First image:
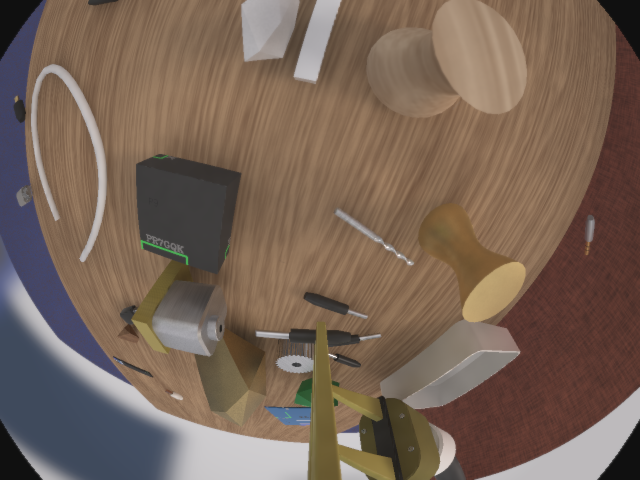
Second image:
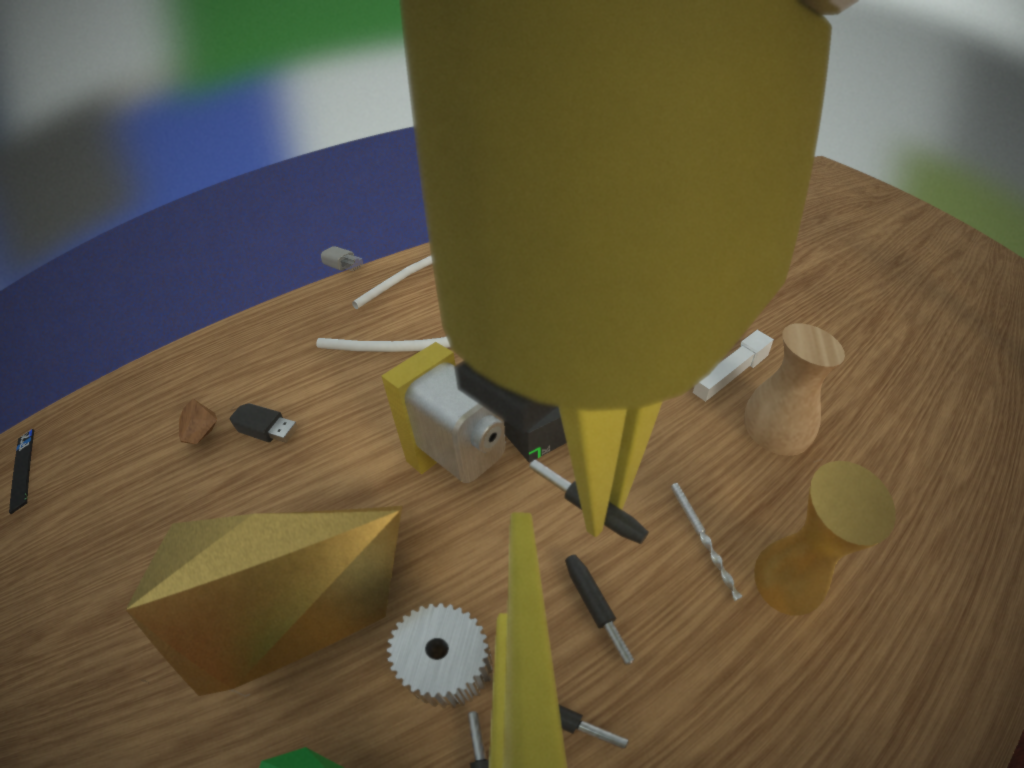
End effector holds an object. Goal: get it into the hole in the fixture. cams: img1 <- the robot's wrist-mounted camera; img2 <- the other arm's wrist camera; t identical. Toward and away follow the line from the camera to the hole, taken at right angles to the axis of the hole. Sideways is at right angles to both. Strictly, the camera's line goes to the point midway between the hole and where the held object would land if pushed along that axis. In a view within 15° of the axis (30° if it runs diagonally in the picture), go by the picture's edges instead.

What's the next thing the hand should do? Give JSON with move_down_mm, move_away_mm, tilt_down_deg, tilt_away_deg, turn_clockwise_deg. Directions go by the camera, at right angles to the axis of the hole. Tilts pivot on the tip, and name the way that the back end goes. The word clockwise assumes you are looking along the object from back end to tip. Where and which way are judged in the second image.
{"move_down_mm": 0.1, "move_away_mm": -0.1, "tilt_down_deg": 0, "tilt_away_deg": 0, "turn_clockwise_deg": 0}
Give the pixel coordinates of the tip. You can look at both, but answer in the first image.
[255, 332]
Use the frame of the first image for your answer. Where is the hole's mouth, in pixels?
[220, 328]
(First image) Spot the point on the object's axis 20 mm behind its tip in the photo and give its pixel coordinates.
[294, 335]
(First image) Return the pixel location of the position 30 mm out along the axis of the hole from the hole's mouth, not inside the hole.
[275, 334]
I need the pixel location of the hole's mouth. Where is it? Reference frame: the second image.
[492, 437]
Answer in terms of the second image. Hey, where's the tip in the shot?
[532, 463]
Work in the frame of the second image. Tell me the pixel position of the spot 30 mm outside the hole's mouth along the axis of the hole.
[553, 478]
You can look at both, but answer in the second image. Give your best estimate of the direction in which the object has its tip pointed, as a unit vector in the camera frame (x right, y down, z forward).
[-0.73, -0.43, 0.53]
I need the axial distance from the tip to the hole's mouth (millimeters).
19.7
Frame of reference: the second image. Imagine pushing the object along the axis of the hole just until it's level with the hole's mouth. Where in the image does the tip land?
[492, 437]
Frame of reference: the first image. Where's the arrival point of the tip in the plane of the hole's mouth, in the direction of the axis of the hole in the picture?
[220, 328]
